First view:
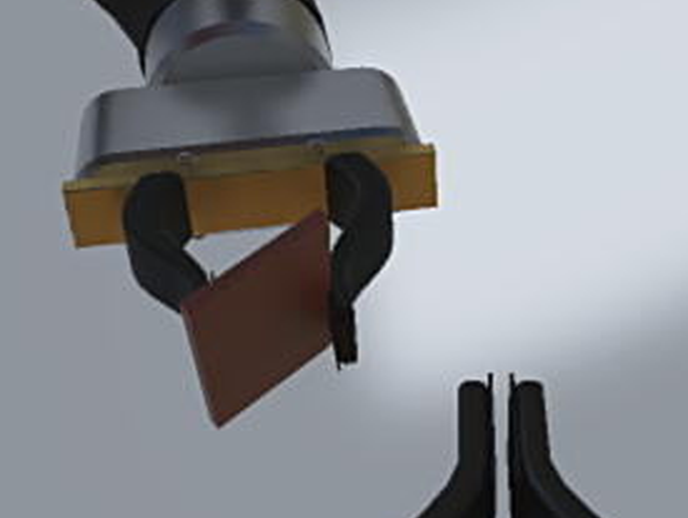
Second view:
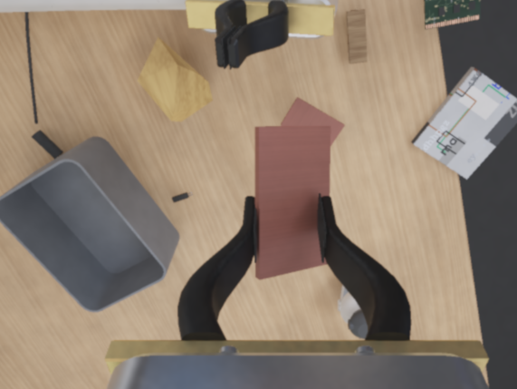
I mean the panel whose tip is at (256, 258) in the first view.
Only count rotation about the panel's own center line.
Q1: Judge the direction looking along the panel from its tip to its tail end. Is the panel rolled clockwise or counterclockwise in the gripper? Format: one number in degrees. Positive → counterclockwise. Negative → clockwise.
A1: +32
